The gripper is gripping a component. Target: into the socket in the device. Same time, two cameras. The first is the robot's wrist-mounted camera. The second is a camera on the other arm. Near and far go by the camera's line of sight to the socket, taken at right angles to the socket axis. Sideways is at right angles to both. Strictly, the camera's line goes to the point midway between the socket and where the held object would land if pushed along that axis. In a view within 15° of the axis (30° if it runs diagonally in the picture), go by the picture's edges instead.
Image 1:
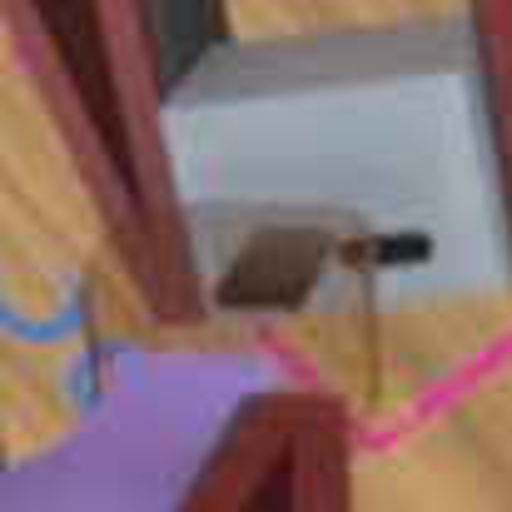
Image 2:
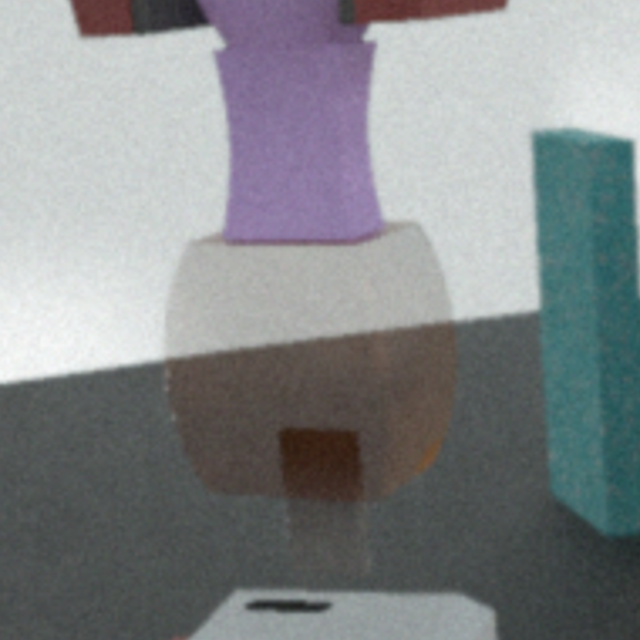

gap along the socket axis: 4 mm
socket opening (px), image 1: (386, 250)
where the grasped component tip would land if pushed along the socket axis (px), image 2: (337, 624)
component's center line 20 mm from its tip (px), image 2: (307, 285)
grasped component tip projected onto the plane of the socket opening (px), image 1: (308, 214)
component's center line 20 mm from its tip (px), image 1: (216, 368)
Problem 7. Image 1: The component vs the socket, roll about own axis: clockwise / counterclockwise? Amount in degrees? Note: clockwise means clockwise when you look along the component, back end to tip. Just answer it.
8.4° clockwise
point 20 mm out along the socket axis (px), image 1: (321, 380)
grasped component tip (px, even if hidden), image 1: (295, 237)
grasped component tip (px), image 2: (331, 570)
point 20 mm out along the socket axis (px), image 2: (260, 334)
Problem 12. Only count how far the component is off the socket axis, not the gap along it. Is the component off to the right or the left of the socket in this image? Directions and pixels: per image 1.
The left
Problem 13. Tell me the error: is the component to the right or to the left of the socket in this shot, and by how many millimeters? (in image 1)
To the left, 6 millimeters
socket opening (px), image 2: (288, 606)
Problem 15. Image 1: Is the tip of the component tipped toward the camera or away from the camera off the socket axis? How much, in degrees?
0.2° toward
